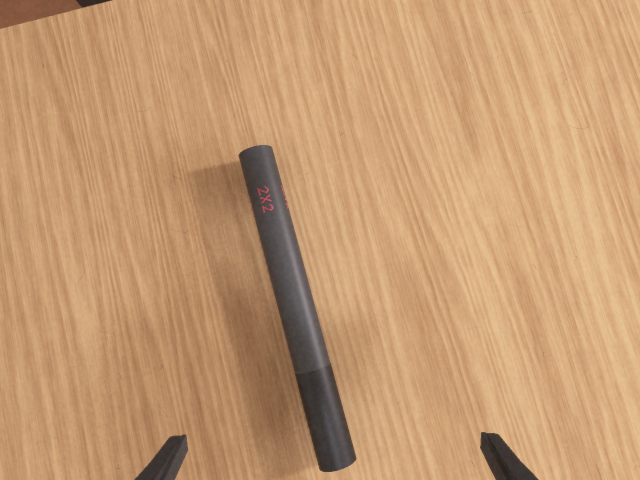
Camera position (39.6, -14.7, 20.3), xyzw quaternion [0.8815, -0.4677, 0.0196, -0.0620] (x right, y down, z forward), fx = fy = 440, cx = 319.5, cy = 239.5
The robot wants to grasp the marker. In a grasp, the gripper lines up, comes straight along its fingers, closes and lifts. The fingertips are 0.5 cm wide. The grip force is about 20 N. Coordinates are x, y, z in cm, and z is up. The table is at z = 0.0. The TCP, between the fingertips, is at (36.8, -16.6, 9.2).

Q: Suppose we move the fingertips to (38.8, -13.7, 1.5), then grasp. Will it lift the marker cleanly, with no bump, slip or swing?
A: No

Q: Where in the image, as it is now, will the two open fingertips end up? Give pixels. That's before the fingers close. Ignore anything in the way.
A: (220, 299) and (385, 297)

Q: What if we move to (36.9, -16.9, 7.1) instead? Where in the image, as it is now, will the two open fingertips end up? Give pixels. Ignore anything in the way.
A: (223, 418) and (466, 416)
